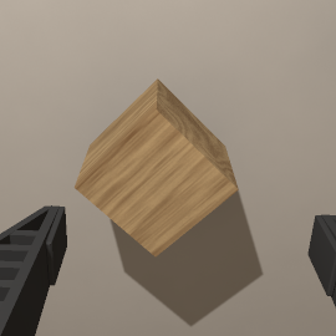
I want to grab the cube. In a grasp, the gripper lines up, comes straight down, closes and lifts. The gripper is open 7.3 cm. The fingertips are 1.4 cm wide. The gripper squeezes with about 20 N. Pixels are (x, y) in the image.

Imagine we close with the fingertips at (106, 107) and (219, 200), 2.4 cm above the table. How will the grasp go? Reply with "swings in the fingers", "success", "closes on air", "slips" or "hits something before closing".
success
